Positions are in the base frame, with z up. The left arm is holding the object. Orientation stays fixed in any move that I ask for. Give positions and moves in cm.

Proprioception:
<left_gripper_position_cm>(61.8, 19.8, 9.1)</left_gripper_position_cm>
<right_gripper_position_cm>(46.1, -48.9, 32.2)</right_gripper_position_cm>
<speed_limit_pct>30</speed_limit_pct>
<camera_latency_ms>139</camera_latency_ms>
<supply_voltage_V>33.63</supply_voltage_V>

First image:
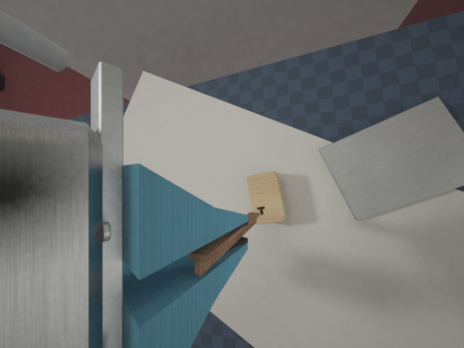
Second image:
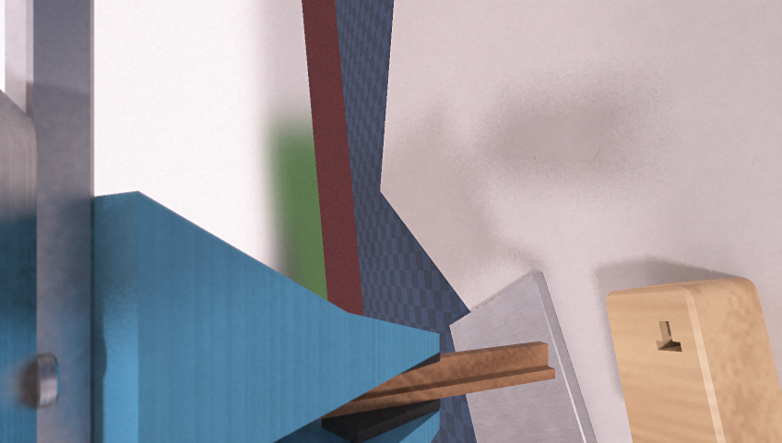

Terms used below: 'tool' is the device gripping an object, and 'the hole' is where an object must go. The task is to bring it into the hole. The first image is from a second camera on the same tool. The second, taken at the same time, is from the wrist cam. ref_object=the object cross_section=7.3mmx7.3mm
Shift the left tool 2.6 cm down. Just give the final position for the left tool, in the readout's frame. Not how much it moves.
(61.8, 19.8, 6.5)
